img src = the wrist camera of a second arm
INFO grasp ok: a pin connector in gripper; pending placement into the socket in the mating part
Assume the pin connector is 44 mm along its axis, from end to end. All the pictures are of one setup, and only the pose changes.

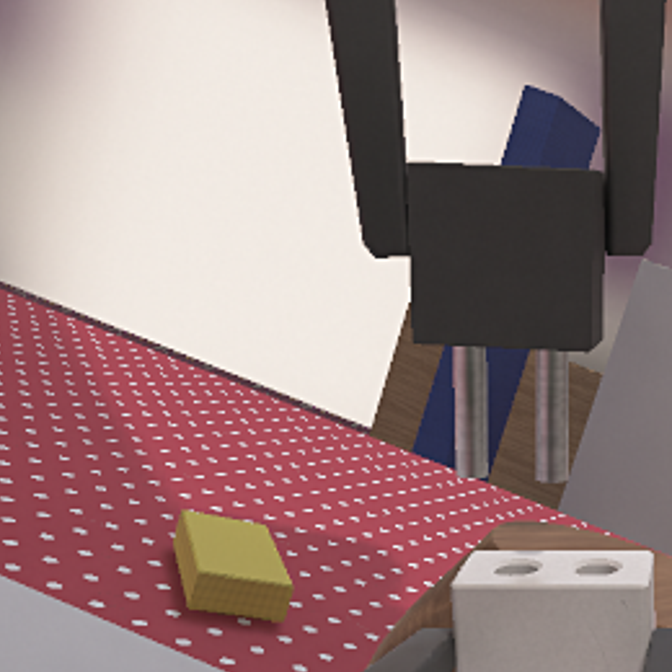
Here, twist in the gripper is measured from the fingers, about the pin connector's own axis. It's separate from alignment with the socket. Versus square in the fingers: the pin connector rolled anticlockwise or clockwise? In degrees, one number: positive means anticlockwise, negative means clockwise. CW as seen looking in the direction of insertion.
-14
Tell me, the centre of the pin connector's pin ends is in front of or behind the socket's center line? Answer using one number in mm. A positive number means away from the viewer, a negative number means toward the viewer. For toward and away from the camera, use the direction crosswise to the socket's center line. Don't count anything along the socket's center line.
+5
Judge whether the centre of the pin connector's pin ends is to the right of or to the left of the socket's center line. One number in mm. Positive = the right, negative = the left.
-6
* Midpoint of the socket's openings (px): (556, 566)
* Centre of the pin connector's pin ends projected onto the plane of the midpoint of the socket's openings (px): (516, 559)
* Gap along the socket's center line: 13 mm

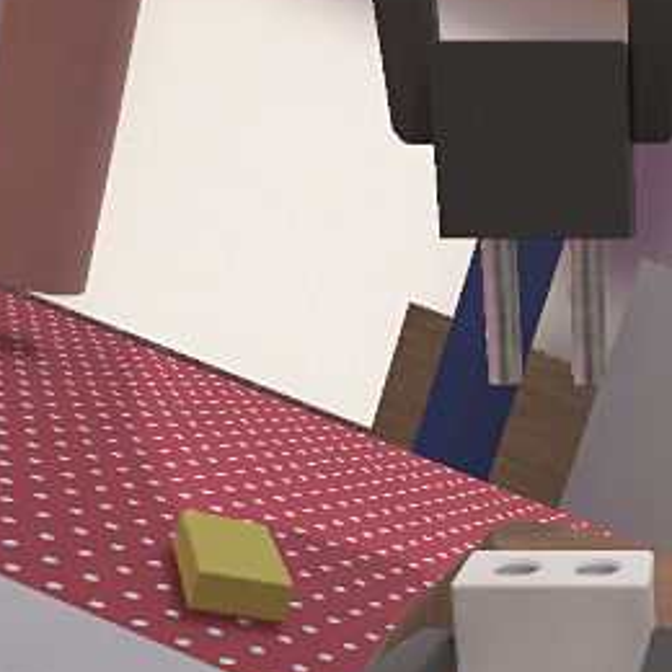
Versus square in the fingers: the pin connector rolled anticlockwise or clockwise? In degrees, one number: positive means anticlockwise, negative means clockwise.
0
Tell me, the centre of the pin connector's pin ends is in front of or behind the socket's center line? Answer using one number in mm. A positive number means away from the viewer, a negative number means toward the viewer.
0
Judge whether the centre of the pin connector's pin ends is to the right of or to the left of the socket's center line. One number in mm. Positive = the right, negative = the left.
0
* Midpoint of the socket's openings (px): (556, 566)
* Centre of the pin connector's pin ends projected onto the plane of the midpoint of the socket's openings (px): (556, 566)
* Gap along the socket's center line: 28 mm

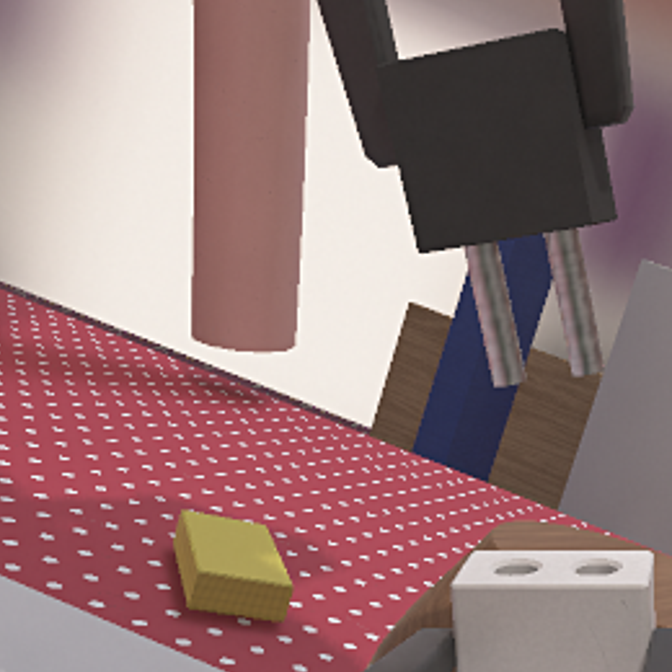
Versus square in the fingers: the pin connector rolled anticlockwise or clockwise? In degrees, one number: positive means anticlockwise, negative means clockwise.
0
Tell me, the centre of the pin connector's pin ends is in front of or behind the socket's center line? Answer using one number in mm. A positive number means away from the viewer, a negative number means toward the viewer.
+2
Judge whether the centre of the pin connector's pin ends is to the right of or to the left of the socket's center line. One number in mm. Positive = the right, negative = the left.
0
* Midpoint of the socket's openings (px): (556, 566)
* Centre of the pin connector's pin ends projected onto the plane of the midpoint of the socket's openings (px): (557, 562)
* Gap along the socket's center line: 28 mm

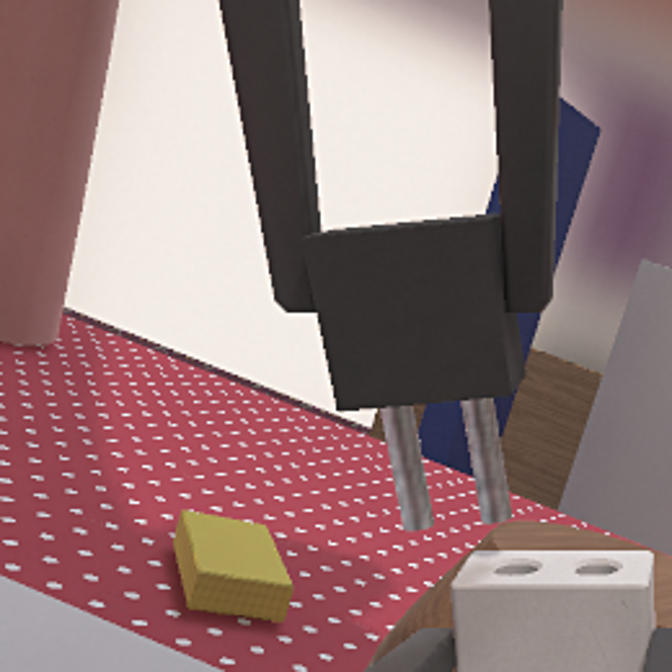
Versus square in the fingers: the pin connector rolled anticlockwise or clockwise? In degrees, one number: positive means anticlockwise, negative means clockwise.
0
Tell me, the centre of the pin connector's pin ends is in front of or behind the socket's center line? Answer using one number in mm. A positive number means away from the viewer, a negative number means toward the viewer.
+8
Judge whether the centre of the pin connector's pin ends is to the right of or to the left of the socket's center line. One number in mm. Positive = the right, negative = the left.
-14
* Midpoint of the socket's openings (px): (556, 566)
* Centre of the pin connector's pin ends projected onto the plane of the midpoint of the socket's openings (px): (460, 556)
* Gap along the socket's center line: 5 mm

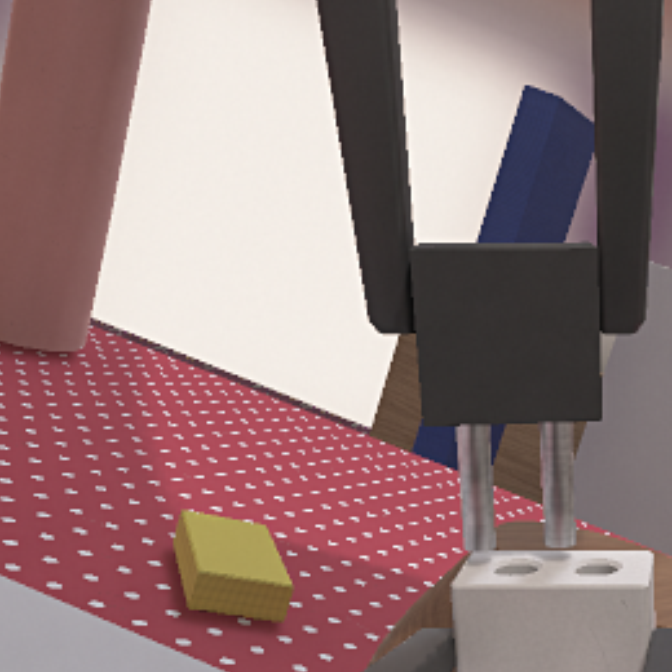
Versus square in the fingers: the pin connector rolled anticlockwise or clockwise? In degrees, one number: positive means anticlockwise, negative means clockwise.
+10
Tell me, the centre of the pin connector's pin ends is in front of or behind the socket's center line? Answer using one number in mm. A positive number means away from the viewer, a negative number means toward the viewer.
+4
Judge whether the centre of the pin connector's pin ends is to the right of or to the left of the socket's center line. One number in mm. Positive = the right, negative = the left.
-5
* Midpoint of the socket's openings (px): (556, 566)
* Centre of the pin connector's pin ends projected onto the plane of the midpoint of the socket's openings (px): (521, 560)
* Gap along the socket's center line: 2 mm

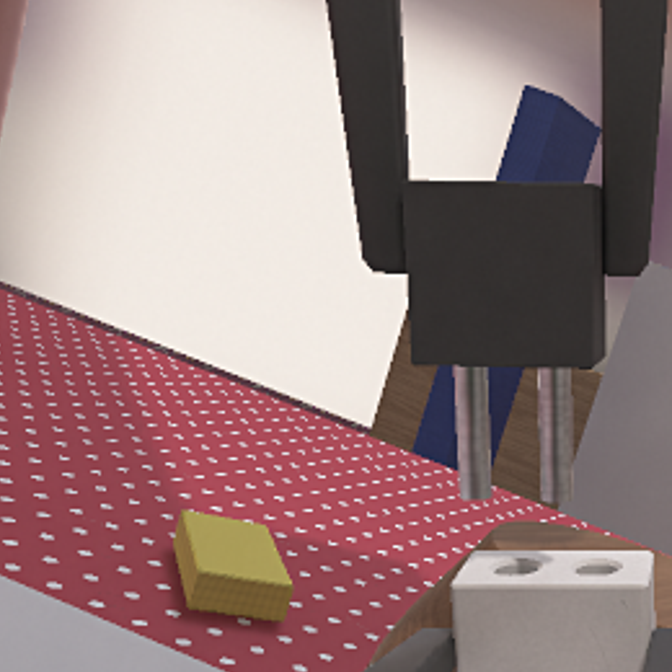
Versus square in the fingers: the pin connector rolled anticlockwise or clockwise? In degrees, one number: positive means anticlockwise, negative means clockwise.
-8
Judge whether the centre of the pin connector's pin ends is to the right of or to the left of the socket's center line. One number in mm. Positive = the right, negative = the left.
-5
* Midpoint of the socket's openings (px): (556, 566)
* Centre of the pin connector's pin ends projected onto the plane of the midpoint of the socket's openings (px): (520, 567)
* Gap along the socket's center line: 11 mm

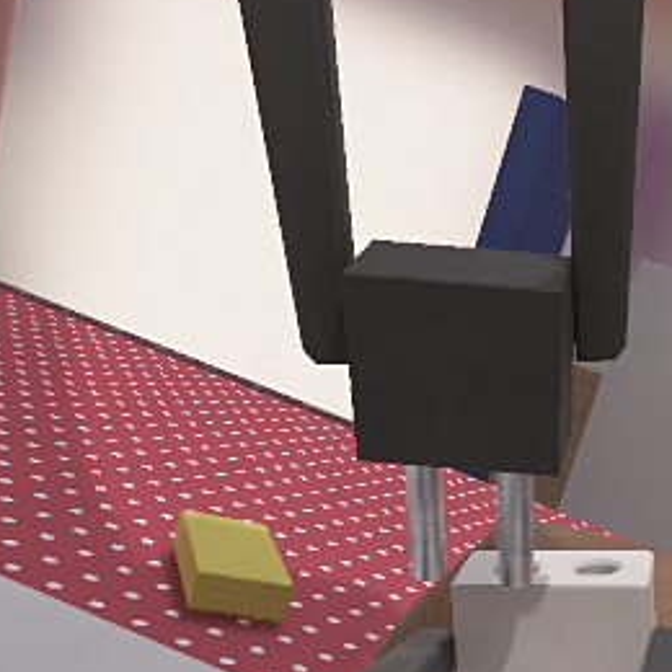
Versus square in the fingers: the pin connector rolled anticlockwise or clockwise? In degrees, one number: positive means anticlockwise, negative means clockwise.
-5
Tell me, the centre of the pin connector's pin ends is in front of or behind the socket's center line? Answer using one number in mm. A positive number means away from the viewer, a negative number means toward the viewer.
-10
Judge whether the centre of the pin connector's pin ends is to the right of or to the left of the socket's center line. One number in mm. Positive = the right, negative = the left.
-12
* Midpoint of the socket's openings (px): (556, 566)
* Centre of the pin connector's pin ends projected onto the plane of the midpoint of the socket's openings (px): (474, 595)
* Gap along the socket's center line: 3 mm

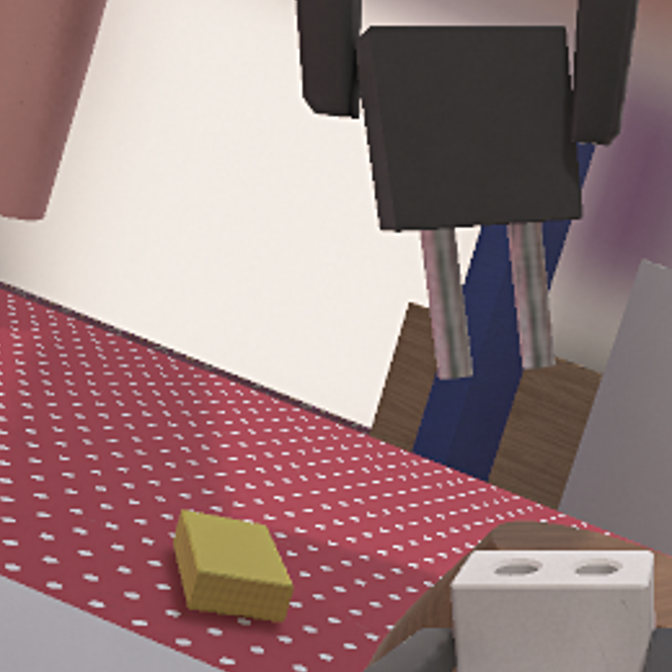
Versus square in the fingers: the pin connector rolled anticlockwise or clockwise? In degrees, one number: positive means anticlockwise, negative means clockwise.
+25
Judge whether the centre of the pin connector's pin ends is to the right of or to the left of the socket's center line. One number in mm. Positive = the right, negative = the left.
-7
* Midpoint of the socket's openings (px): (556, 566)
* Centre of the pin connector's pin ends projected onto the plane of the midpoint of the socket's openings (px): (509, 567)
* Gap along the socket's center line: 29 mm
